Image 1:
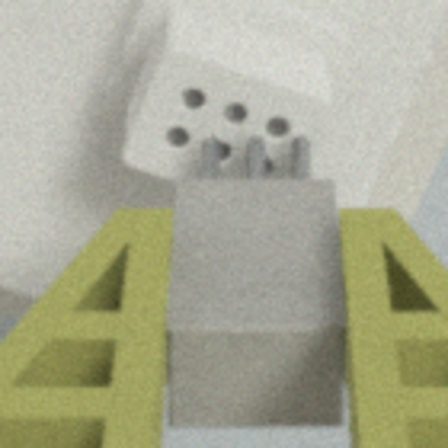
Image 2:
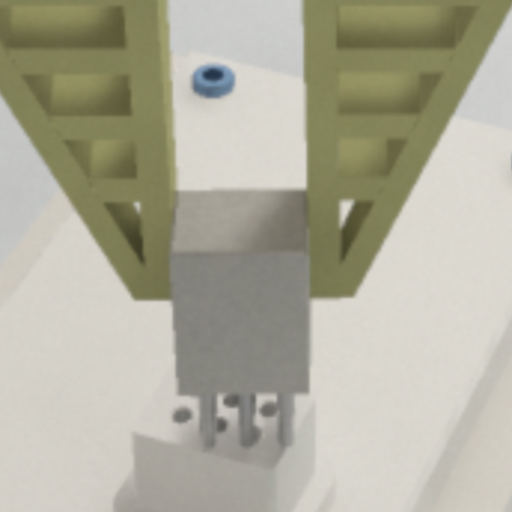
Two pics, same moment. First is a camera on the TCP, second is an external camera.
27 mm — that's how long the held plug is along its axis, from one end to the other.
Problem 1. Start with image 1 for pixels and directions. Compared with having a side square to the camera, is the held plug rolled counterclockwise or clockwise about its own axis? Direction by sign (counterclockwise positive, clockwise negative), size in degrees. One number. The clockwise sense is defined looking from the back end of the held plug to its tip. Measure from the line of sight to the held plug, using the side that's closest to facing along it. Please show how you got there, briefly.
Across its tip, its midline runs from (205, 162) to (306, 162)
Square to the camera, that would run from (205, 162) to (306, 162)
So it's rolled about 0°
=> 0

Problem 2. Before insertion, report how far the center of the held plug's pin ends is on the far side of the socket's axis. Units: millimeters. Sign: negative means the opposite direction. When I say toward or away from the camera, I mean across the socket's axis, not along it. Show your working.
Image 1: tip at (256, 162), socket at (227, 133)
Image 2: tip at (248, 426), socket at (224, 411)
Let g be the gap along the axis, d the offset away from image 1's camera, and s the offset to the right in image 1
s ≈ 2.2 mm
In image 1 it looks 2.3 mm out along the axis: 0.44 g + 0.9 d - 0.02 s = 2.3
In image 2 it looks -1.4 mm out along the axis: 0.71 g - 0.7 d - 0.03 s = -1.4
Solving: g = 0.5 mm, d = 2.4 mm
=> 2.4

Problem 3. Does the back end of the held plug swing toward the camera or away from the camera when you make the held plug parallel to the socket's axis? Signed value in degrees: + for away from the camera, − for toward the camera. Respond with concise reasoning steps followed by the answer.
Tip at (256, 162)
20 mm back along its center line: (256, 317)
If it were straight, that would be at (261, 298)
The difference has a component of 19.9 px away from the camera
At about 12.97 px/mm, that's 19.9 / 12.97 = 1.5 mm
Its back end leans asin(1.5 / 20) = 4° that way, so its tip points toward the camera
=> -4

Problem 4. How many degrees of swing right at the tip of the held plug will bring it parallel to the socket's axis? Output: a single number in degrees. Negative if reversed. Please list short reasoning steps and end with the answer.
Tip at (256, 162)
20 mm back along its center line: (256, 317)
If it were straight, that would be at (261, 298)
The difference has a component of 6.1 px left
At about 14.75 px/mm, that's 6.1 / 14.75 = 0.4 mm
Its back end leans asin(0.4 / 20) = 1° that way, so its tip points right
=> -1

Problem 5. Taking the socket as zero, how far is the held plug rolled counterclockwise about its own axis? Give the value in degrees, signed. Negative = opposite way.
21
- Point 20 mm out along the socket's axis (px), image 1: (228, 265)
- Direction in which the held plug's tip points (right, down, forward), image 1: [0.00, -0.37, 0.93]
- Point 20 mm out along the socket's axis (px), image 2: (222, 246)
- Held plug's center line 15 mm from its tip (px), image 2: (243, 313)
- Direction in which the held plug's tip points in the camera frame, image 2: [-0.06, 0.79, 0.61]
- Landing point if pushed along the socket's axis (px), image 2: (248, 430)
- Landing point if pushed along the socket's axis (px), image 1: (255, 160)
